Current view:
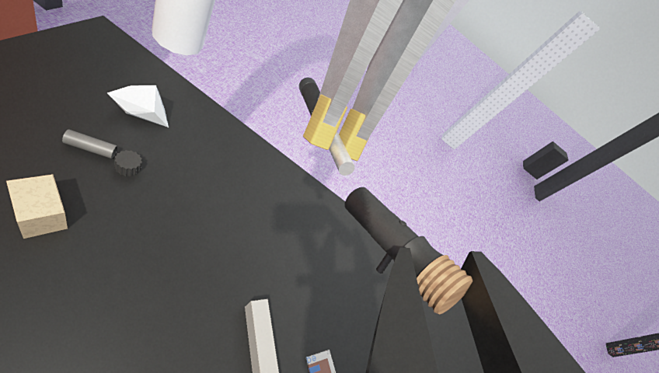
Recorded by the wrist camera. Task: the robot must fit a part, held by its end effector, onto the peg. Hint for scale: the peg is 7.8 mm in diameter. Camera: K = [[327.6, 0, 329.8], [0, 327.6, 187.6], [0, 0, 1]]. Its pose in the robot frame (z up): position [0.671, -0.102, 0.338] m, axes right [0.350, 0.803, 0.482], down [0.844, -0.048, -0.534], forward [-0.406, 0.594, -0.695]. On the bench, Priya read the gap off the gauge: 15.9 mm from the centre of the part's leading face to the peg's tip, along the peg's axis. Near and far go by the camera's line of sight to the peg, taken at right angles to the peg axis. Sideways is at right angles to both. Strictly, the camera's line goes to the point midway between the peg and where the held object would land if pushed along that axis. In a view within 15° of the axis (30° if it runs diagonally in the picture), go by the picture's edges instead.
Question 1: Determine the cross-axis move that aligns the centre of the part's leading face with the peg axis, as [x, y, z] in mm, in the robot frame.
[-1.5, -1.1, 3.7]
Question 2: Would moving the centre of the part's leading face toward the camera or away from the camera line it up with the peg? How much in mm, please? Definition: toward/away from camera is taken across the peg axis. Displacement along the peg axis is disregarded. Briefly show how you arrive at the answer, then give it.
Leading end at [355, 198], peg at [346, 168]
Gap along the axis ≈ 15.9 mm
Pushed straight on, it lands at [345, 176]
Its miss has a component of 6.1 px away from the camera
Scale that way ≈ 1.62 px/mm
Offset = 6.1 / 1.62 = 3.8 mm
So: toward, 3.8 mm
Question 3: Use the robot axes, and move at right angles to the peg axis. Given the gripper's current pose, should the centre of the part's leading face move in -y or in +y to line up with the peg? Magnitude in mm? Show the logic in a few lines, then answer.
Move right ≈ 1.8 mm, along [-0.01, 0.71, 0.71]
Move away from the camera ≈ -3.8 mm, along [0.40, 0.65, -0.65]
y: 1.8 × 0.71 + -3.8 × 0.65 = -1.2 mm
So: -y, 1.2 mm
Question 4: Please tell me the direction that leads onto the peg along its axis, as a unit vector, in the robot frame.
[-0.92, 0.27, -0.29]
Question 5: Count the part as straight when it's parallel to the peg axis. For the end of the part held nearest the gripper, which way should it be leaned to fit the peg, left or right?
left
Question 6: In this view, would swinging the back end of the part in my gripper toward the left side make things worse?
No
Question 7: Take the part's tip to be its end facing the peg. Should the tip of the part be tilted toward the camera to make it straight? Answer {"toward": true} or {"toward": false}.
{"toward": false}
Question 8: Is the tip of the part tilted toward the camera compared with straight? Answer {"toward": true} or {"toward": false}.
{"toward": true}
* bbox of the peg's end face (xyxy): [338, 161, 354, 175]
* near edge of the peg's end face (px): [344, 162]
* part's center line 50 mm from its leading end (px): [443, 285]
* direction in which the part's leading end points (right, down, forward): [-0.55, -0.58, 0.60]
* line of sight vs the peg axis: 41°
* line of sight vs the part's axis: 58°
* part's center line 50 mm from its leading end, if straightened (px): [402, 300]
